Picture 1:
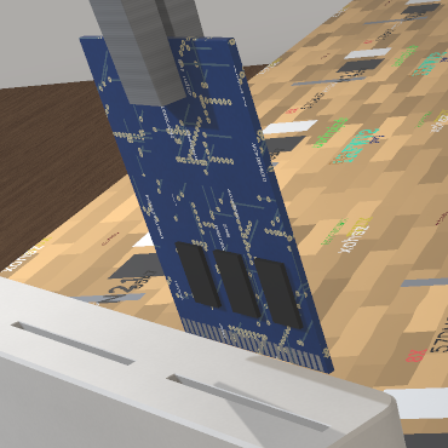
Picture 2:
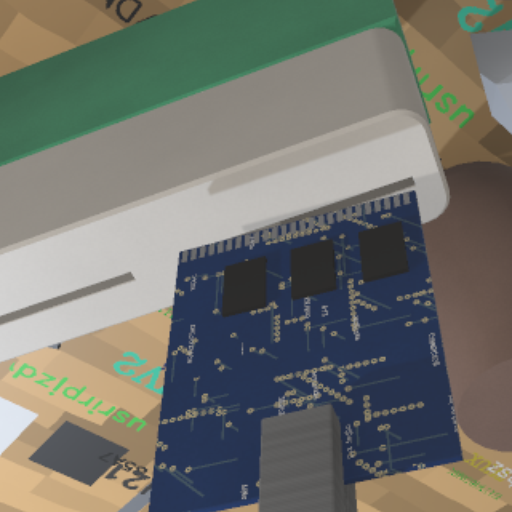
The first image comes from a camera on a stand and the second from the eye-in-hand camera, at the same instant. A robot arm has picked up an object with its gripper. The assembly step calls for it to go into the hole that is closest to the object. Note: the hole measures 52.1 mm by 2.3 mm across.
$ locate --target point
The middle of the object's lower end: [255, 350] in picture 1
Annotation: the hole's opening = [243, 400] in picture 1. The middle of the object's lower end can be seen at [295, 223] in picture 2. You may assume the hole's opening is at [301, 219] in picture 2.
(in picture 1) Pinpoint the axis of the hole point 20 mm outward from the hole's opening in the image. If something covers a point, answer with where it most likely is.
[220, 316]
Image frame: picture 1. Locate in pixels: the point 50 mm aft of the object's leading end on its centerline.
[179, 123]
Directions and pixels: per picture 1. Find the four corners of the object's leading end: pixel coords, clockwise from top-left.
[186, 333], [192, 330], [332, 370], [327, 374]
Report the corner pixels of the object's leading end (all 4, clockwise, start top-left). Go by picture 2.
[182, 250], [412, 190], [413, 196], [185, 256]
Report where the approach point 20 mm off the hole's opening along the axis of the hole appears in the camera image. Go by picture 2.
[305, 276]
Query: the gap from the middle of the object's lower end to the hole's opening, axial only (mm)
9.4 mm
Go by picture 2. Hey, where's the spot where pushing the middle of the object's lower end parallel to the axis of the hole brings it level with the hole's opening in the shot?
[293, 198]
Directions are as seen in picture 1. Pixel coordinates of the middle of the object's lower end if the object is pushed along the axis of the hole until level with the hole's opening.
[265, 389]
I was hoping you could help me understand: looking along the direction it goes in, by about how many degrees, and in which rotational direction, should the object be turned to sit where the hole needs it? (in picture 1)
3° counterclockwise
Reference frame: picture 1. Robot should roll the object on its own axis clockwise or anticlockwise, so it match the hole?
anticlockwise
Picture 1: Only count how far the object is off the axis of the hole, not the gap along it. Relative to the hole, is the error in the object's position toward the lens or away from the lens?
Away from the lens
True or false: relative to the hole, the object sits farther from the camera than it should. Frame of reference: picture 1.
True
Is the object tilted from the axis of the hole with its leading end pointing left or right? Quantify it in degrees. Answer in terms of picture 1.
right, 3°
